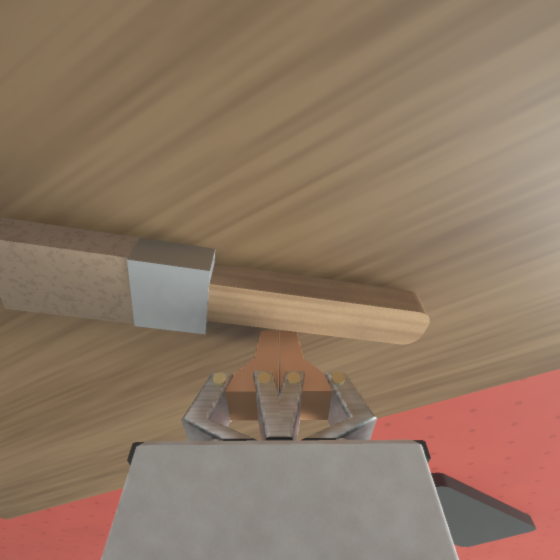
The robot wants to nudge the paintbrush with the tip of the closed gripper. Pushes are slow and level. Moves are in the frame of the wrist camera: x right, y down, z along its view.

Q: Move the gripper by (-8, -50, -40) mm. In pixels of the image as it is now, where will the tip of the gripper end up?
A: (252, 206)

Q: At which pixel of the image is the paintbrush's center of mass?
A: (205, 291)

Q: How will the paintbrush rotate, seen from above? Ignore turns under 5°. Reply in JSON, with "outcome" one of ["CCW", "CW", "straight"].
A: {"outcome": "CCW"}
